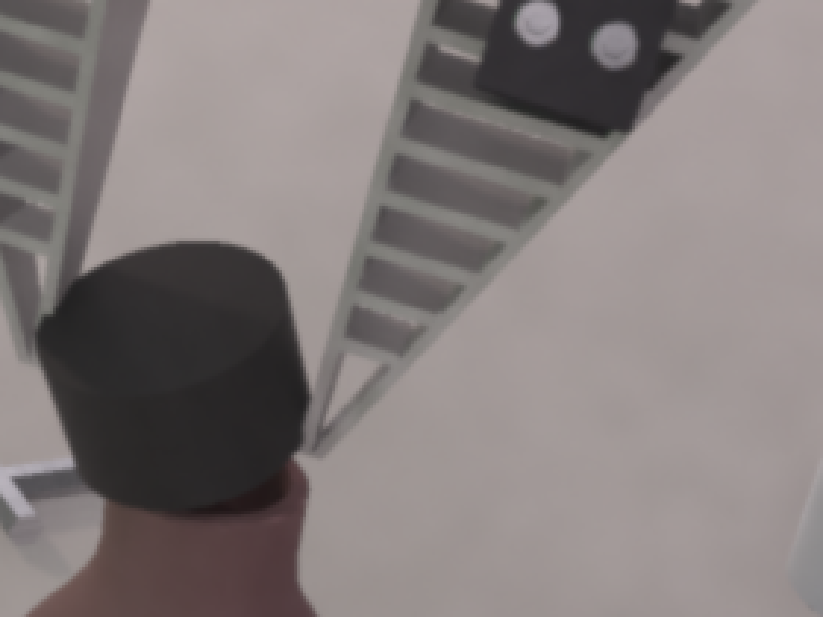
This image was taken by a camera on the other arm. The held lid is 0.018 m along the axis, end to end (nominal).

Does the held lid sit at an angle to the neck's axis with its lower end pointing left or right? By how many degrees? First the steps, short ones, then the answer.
Lower end at (192, 429)
10 mm back along its center line: (174, 366)
If it were straight, that would be at (201, 357)
The difference has a component of 25.5 px left
At about 8.29 px/mm, that's 25.5 / 8.29 = 3.1 mm
Its tail end leans asin(3.1 / 10) = 18° that way, so its lower end points right
Answer: Right, 18°
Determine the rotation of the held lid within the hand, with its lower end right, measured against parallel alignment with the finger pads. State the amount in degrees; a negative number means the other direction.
+21
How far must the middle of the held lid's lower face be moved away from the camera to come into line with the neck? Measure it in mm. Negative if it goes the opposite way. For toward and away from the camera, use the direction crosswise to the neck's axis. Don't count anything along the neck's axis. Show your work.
Lower end at (192, 429), neck at (209, 471)
Gap along the axis ≈ 5.6 mm
Pushed straight on, it lands at (187, 468)
Its miss has a component of 0.5 px away from the camera
Scale that way ≈ 3.94 px/mm
Offset = 0.5 / 3.94 = 0.1 mm
Answer: -0.1
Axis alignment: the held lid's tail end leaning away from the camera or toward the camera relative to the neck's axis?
Toward
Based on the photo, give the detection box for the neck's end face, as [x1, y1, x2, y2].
[112, 424, 305, 523]
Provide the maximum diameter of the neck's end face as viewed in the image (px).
195 px
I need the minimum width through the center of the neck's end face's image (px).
96 px
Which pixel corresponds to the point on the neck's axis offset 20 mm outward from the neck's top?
(228, 328)
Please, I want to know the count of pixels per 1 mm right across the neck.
8.0
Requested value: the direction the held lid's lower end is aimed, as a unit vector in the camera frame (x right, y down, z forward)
[0.20, 0.73, 0.65]
